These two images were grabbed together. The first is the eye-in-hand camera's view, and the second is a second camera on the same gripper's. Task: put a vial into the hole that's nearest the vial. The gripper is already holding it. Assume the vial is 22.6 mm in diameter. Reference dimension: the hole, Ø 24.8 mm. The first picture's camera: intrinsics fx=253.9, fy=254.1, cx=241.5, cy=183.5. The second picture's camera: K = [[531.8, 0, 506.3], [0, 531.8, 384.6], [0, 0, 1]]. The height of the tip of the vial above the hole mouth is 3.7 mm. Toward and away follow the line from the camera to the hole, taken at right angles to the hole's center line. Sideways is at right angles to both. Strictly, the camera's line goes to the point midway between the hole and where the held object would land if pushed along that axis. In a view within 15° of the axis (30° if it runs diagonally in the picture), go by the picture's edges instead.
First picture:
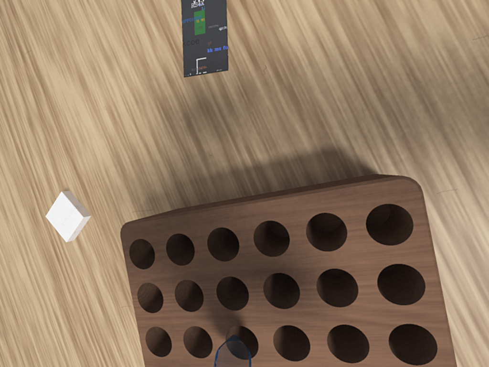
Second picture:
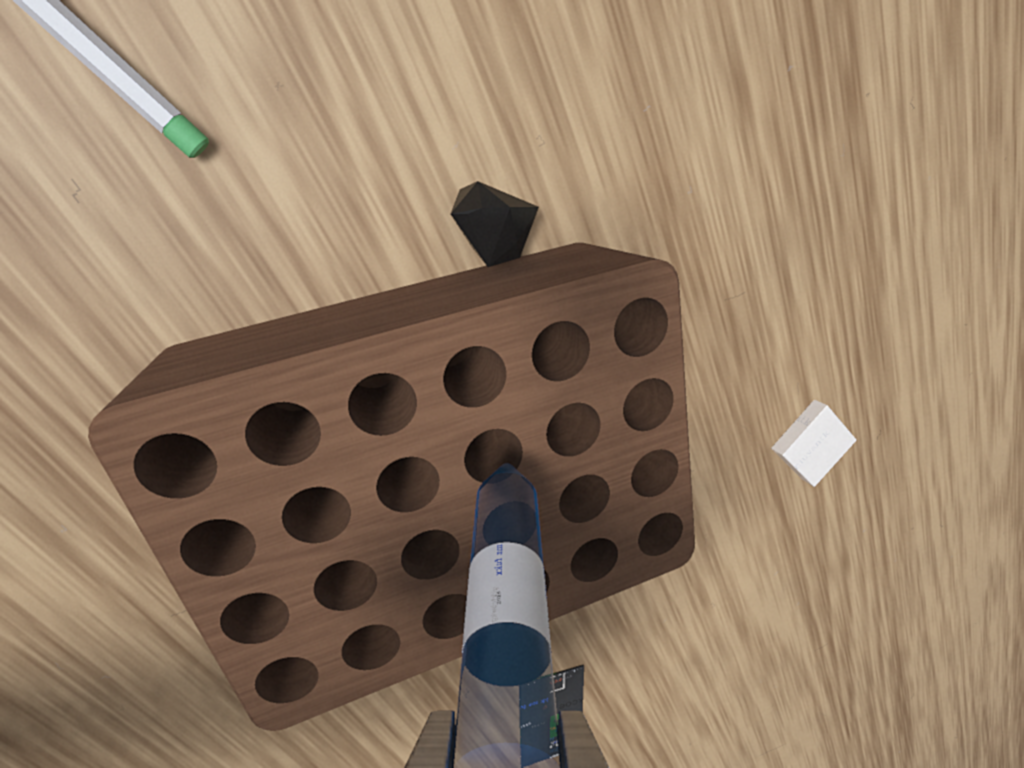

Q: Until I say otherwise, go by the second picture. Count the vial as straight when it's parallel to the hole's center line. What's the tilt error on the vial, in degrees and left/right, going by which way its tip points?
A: 16.4° right
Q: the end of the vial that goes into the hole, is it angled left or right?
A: right
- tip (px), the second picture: [506, 469]
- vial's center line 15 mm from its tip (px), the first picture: [233, 353]
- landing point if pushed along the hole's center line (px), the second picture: [504, 465]
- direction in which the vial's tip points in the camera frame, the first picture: [0.01, -0.01, 1.00]
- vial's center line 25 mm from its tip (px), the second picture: [506, 506]
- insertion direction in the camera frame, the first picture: [0.30, -0.05, 0.95]
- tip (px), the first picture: [234, 338]
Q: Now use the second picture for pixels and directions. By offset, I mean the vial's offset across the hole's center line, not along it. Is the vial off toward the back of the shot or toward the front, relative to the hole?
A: Toward the back
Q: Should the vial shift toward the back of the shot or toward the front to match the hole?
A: Toward the front
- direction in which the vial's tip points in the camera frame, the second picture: [0.00, -0.39, 0.92]
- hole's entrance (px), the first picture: [241, 342]
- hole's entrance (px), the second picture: [493, 456]
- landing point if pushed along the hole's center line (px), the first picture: [235, 335]
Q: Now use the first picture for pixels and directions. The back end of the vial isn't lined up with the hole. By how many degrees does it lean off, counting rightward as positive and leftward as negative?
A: +14.5°
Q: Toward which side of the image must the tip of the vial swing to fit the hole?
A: Right
